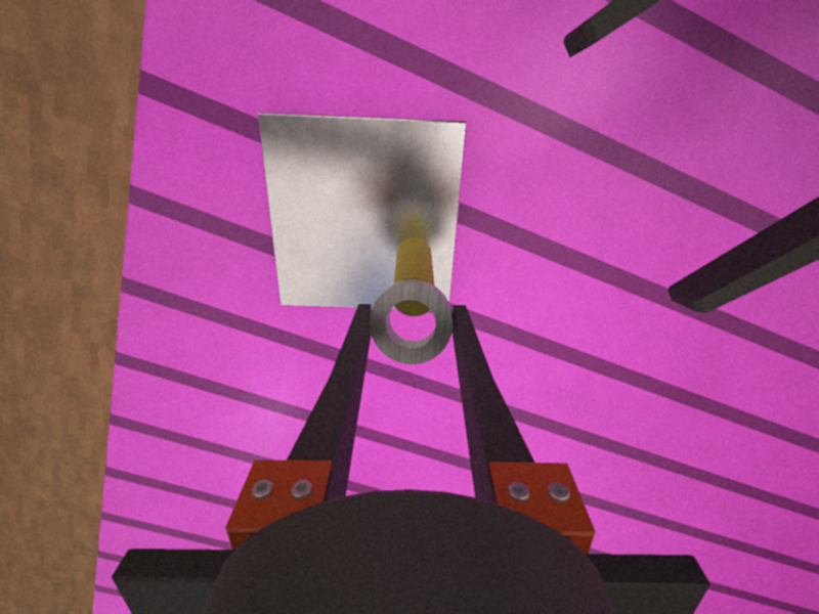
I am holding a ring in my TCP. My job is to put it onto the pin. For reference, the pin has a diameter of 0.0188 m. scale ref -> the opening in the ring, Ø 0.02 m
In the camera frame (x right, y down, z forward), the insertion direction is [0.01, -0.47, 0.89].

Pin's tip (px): [414, 297]
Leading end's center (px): [413, 318]
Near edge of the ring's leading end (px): [414, 279]
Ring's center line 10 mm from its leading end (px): [410, 323]
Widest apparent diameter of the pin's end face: 44 px
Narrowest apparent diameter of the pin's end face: 39 px
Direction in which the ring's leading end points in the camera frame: [0.10, -0.19, 0.98]
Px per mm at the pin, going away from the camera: 2.1
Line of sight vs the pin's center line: 26°
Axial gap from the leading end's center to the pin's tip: 5.1 mm
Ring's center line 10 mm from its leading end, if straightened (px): [413, 330]
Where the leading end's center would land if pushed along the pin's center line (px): [413, 312]

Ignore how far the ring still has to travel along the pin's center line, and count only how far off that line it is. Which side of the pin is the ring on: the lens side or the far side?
the far side

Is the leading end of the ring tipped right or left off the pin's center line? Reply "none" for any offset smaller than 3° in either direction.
Right

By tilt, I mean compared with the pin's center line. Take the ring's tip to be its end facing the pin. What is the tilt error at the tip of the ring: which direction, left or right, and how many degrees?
Right, 5°

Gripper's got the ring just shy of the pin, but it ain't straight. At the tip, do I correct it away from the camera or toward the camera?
Toward
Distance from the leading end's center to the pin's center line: 7.4 mm
